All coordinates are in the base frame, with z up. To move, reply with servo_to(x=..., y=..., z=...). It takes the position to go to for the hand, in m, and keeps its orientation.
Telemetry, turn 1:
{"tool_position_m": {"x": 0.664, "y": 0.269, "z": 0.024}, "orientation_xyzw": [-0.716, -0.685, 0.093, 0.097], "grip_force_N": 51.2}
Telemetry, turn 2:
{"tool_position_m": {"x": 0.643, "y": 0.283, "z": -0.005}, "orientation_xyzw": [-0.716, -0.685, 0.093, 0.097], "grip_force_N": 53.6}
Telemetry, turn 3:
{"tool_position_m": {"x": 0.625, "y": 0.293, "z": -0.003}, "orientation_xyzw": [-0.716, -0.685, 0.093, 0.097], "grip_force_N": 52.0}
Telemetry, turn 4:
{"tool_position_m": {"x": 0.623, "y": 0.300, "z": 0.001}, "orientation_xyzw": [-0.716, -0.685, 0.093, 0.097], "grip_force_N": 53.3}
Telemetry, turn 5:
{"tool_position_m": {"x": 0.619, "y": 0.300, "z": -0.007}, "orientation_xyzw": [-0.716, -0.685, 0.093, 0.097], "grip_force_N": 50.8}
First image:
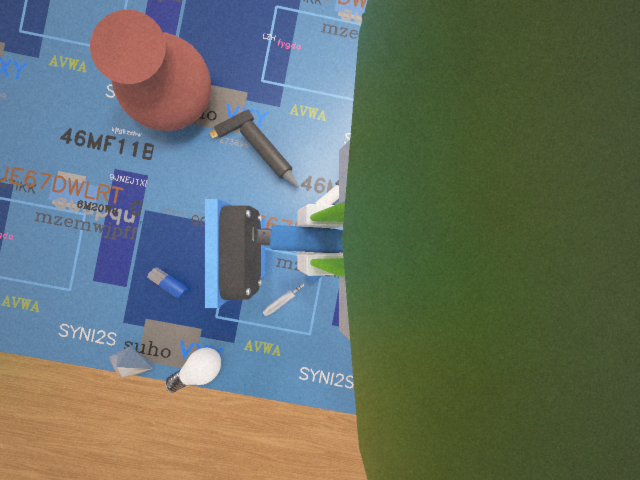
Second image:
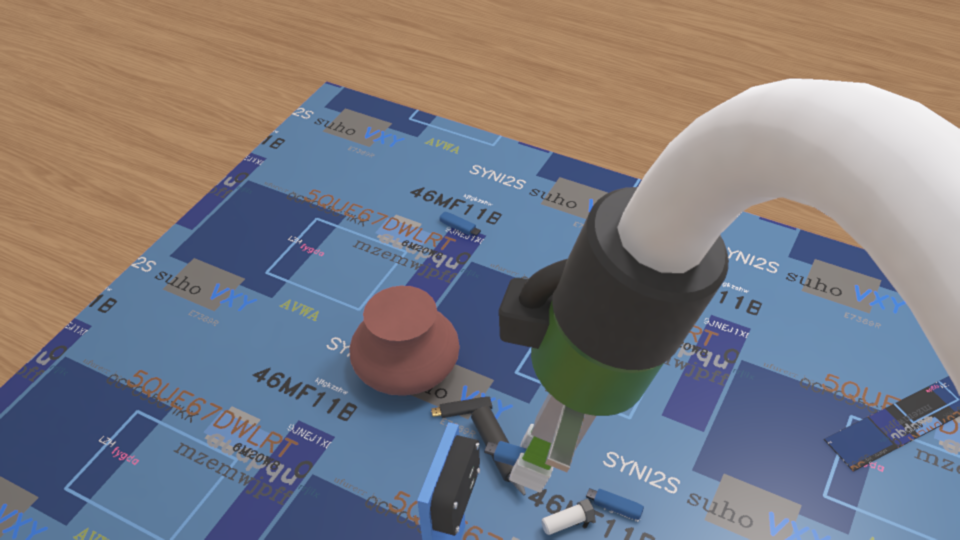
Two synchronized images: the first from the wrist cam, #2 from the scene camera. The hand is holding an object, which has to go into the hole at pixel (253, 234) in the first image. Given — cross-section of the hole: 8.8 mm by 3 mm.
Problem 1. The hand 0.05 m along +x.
servo_to(x=0.669, y=0.300, z=-0.007)

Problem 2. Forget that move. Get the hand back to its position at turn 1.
servo_to(x=0.664, y=0.269, z=0.024)
